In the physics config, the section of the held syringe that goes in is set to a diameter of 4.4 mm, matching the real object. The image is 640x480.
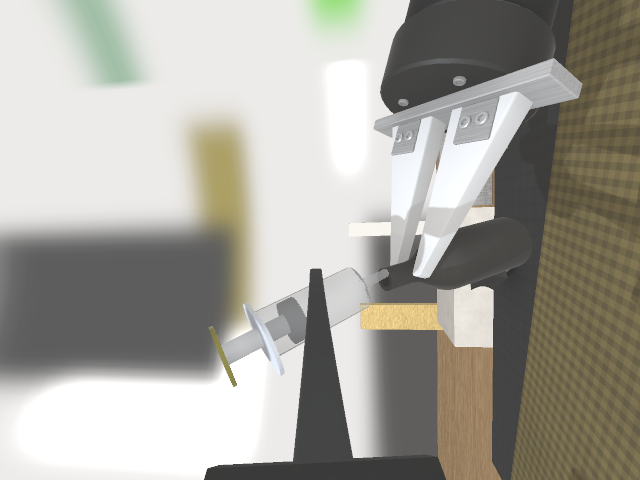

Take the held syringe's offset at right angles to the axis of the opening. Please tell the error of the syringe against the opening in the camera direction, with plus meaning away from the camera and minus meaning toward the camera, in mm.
-6.2 mm

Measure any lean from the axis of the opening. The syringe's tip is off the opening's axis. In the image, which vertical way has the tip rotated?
Up

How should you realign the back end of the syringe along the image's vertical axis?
Tilt it up

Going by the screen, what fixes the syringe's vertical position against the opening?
Bring it lower

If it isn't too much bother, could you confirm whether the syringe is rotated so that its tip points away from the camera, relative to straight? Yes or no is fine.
No

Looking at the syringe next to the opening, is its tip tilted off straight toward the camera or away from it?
Its tip is tilted off toward the camera.

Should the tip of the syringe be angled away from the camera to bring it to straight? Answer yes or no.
yes
